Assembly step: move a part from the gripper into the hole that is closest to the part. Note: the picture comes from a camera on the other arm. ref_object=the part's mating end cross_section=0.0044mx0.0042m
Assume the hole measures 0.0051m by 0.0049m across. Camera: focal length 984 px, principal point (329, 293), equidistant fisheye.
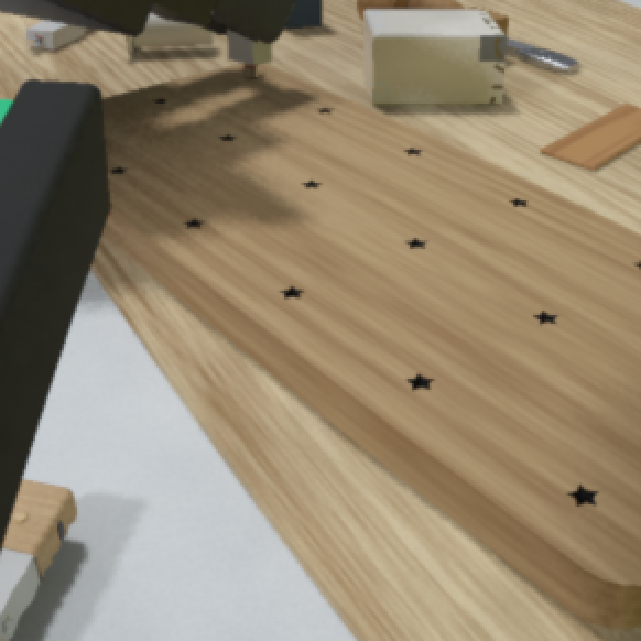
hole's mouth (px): (252, 77)
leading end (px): (250, 77)
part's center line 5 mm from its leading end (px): (250, 60)
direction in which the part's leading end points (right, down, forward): [0.02, 0.91, 0.41]
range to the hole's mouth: 29.2 cm
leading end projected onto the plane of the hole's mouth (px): (251, 80)
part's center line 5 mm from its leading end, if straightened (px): (250, 61)
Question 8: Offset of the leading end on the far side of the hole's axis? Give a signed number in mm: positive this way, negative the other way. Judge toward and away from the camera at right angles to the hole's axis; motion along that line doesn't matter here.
-2.9
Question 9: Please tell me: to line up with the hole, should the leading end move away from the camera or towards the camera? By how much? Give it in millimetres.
2.9 mm away
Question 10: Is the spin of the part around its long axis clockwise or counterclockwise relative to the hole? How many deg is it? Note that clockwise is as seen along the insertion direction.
Unclear from this view: somewhere between 51 degrees clockwise and 17 degrees counterclockwise. I'd look again from closer, or from another side.
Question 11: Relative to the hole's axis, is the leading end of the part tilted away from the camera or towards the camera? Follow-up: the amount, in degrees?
Unclear from this view: probably between 19 degrees towards and 18 degrees away. A closer look or another angle would help.
